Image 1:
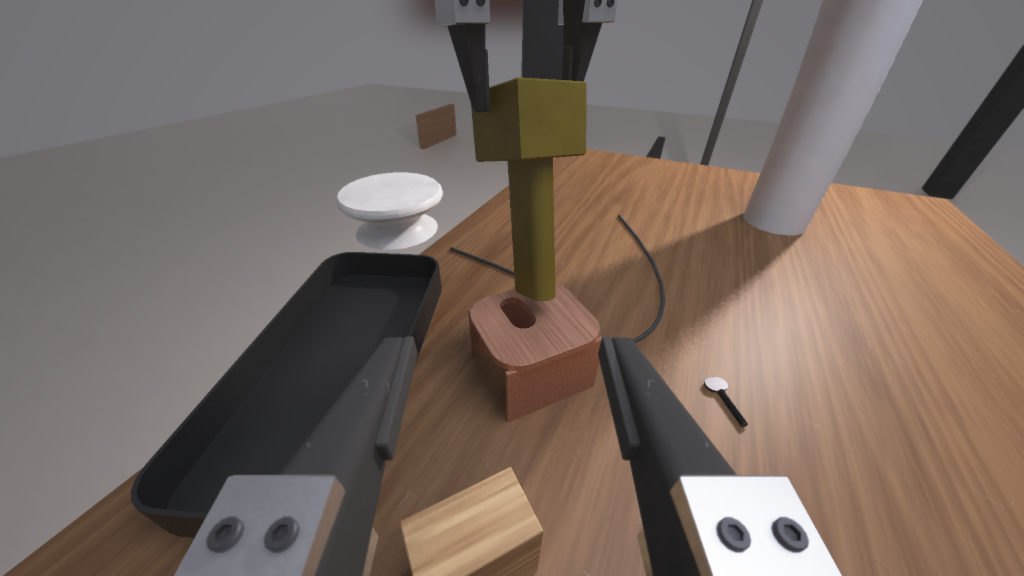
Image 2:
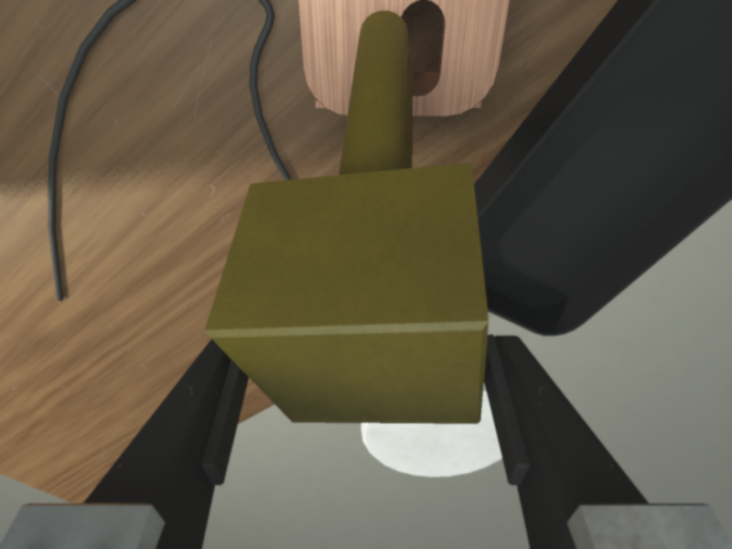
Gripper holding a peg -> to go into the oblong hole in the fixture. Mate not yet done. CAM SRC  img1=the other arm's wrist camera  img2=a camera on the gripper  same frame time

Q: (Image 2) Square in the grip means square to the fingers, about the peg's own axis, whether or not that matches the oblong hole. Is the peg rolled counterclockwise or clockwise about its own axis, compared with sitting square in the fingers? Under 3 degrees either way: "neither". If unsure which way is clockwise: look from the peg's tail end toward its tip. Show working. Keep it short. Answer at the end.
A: Across its tip, its midline runs from (364, 62) to (410, 55)
Square in the fingers, that would run from (363, 58) to (410, 59)
So it's rolled about 10° counterclockwise
Final answer: Counterclockwise

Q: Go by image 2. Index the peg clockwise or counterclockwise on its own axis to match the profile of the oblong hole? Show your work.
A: Across its tip, its midline runs from (364, 62) to (410, 55)
Matched to the oblong hole, that would run from (363, 58) to (410, 59)
So it's rolled about 10° counterclockwise
Final answer: Clockwise

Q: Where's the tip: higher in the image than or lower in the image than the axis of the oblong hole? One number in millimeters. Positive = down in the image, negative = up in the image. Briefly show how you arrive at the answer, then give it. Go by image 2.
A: Tip at (387, 59), oblong hole at (420, 50)
Gap along the axis ≈ 12.4 mm
Pushed straight in, it lands at (386, 52)
Its miss has a component of 1.1 px down in the image
Scale that way ≈ 2.79 px/mm
Offset = 1.1 / 2.79 = 0.4 mm
Final answer: +0.4

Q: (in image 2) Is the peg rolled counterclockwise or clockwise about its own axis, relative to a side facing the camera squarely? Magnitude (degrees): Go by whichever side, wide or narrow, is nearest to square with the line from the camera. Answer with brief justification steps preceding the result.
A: Across its tip, its midline runs from (364, 62) to (410, 55)
Square to the camera, that would run from (363, 57) to (410, 60)
So it's rolled about 12° counterclockwise
Final answer: Counterclockwise, 12 degrees

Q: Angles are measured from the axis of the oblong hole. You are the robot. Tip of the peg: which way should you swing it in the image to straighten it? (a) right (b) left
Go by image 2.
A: b

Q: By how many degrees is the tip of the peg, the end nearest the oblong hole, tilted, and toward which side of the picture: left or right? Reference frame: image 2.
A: 4° to the right

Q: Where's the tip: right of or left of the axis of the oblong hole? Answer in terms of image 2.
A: Left

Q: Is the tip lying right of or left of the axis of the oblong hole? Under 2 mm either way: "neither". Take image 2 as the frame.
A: Left

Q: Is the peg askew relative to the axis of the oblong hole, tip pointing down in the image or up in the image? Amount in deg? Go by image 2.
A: Up, 17 degrees

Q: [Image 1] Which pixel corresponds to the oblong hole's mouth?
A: (517, 312)

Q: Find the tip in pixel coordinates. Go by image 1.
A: (534, 293)

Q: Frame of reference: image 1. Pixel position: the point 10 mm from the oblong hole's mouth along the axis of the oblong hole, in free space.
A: (517, 301)

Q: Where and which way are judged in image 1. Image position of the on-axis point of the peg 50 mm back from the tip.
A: (531, 221)

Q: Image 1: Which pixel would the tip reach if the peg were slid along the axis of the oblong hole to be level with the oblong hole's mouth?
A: (534, 306)
